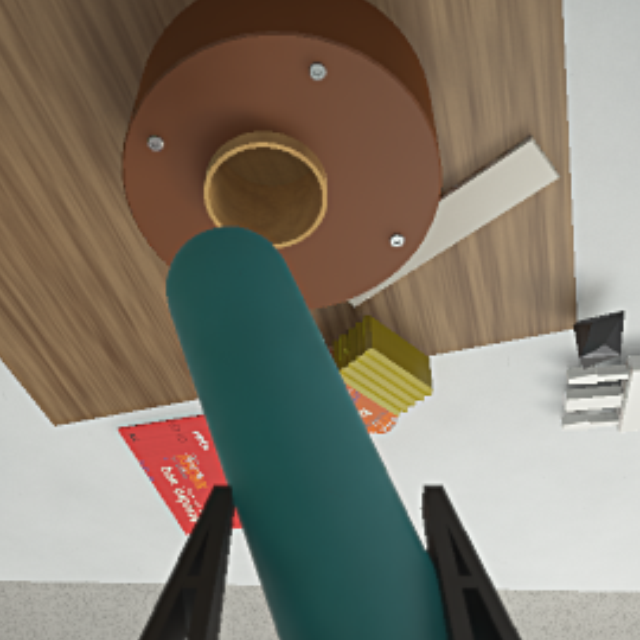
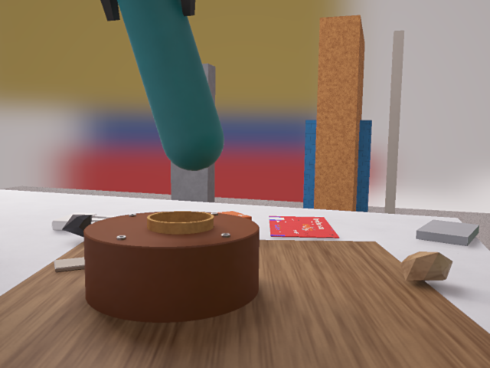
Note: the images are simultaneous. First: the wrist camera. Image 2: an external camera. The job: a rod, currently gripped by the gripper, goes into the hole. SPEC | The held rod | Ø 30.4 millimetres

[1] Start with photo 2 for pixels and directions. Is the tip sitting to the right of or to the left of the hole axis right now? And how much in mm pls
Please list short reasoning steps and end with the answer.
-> Tip at [202, 169], hole at [180, 216]
Gap along the axis ≈ 24.4 mm
Pushed straight in, it lands at [202, 218]
Its miss has a component of 21.4 px to the right
Scale that way ≈ 2.01 px/mm
Offset = 21.4 / 2.01 = 10.6 mm
So: Right, 10.6 mm
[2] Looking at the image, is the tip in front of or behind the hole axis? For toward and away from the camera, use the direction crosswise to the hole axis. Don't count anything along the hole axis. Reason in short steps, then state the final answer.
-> Photo 2: tip at [202, 169], hole at [180, 216]
Photo 1: tip at [214, 253], hole at [265, 198]
Let g be the gap along the axis, d the offset away from photo 2's camera, and s the offset to the right in photo 2
s ≈ 10.7 mm
In photo 2 it looks 23.0 mm out along the axis: 0.98 g + 0.18 d = 23.0
In photo 1 it looks 14.3 mm out along the axis: 0.57 g + 0.72 d + 0.39 s = 14.3
Solving: g = 24.4 mm, d = -5.3 mm
So: In front
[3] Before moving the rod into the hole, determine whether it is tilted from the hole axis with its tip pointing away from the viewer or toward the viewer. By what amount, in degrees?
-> Toward, 8 degrees
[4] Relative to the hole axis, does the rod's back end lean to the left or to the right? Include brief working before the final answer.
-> Tip at [202, 169]
50 mm back along its center line: [172, 71]
If it were straight, that would be at [202, 64]
The difference has a component of 30.7 px to the left
At about 2.08 px/mm, that's 30.7 / 2.08 = 14.8 mm
Its back end leans asin(14.8 / 50) = 17° that way, so its tip points to the right
So: Left
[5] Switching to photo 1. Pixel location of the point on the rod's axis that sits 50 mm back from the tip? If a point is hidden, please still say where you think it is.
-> [272, 394]
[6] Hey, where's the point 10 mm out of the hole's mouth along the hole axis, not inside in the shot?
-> [264, 221]
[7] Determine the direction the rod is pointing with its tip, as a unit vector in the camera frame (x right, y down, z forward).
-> [-0.33, -0.74, 0.59]
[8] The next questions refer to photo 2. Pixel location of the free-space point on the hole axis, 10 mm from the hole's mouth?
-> [180, 196]
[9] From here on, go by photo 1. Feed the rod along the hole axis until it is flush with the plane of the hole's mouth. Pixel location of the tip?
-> [221, 196]
